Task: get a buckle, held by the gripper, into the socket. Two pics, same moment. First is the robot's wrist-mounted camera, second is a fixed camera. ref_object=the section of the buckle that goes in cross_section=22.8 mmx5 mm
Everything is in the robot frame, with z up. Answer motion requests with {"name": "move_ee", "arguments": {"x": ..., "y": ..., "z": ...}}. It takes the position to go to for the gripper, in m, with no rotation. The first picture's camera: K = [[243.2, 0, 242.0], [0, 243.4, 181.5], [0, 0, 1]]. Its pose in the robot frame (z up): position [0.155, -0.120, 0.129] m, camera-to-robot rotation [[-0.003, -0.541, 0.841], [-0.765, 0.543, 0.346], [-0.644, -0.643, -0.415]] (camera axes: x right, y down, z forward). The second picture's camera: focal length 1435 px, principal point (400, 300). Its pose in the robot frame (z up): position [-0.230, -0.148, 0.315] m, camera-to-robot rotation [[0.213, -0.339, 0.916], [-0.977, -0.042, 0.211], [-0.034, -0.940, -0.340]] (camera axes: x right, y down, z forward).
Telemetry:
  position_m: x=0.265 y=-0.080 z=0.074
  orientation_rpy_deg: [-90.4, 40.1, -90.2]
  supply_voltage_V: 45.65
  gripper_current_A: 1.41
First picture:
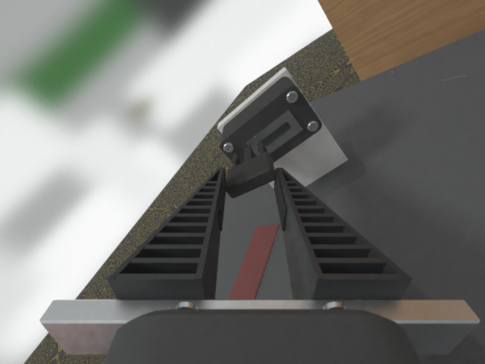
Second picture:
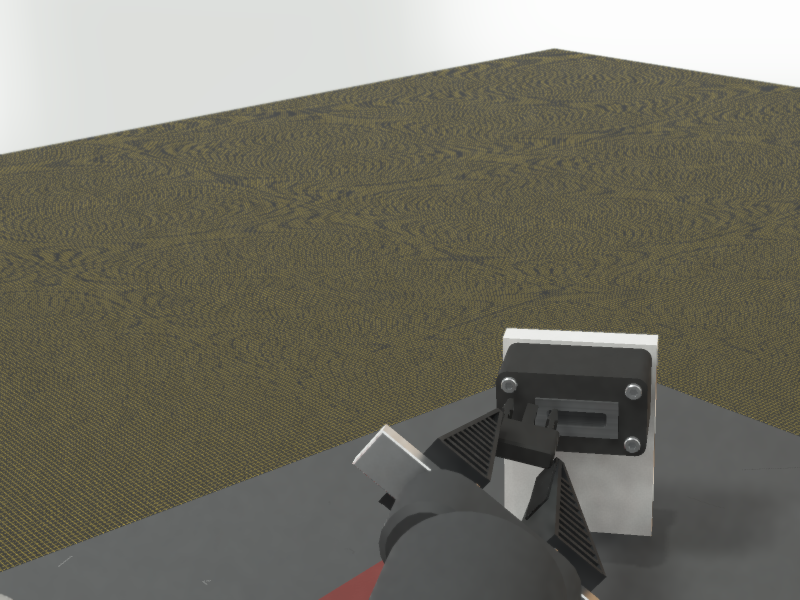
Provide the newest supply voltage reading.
45.65 V
